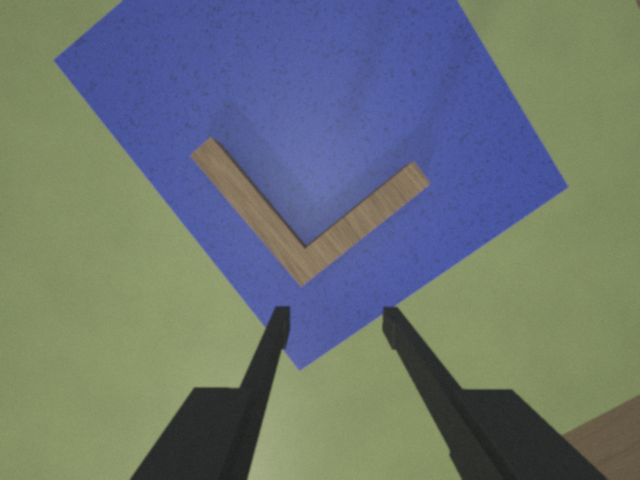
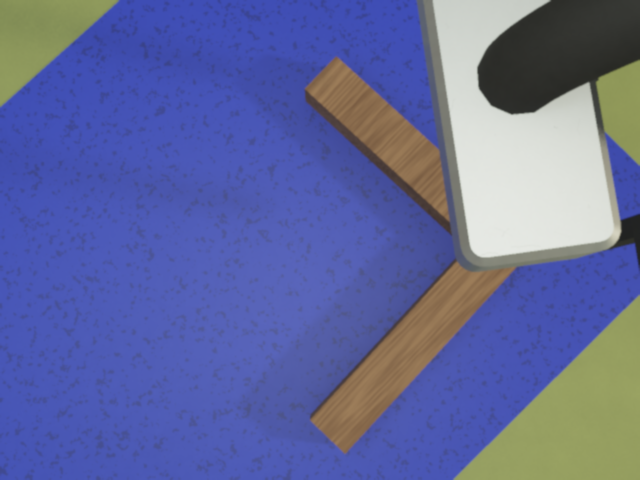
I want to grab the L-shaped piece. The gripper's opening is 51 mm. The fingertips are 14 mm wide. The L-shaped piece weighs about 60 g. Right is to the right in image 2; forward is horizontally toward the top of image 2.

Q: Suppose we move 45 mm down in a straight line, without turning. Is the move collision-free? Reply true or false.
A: true
